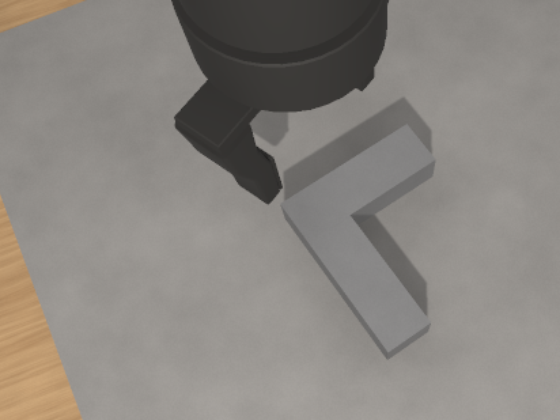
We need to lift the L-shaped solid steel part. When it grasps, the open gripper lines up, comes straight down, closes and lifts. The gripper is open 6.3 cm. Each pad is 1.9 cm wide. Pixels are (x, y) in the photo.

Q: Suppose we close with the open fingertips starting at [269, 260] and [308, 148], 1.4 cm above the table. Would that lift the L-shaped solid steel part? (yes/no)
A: no
